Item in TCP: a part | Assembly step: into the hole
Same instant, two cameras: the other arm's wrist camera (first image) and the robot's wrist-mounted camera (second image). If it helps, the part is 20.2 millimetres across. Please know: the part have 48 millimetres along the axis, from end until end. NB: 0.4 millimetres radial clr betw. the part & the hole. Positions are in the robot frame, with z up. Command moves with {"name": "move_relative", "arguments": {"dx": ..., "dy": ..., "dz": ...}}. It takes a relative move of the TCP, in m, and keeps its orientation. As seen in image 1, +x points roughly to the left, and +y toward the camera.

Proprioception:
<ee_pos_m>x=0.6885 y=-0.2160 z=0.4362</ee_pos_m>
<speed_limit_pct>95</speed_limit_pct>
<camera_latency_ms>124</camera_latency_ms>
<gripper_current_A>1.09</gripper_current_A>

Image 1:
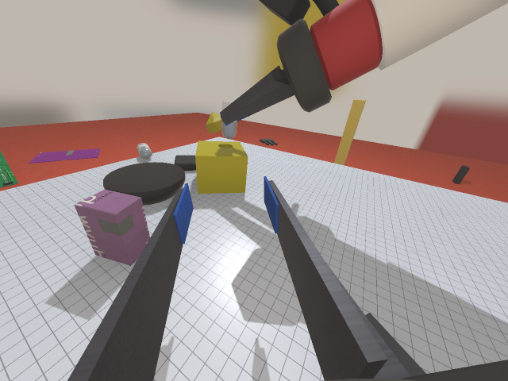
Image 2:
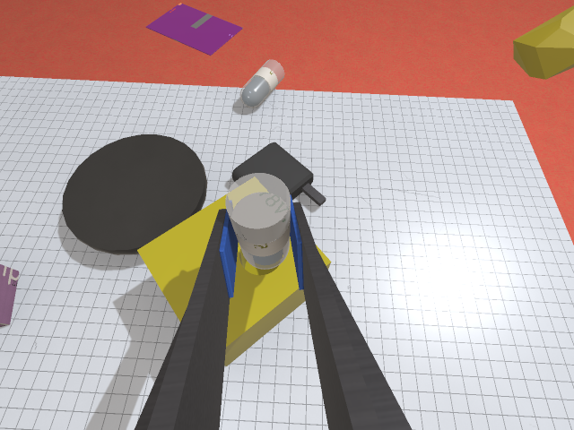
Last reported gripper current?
1.09 A
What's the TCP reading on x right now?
0.6885 m
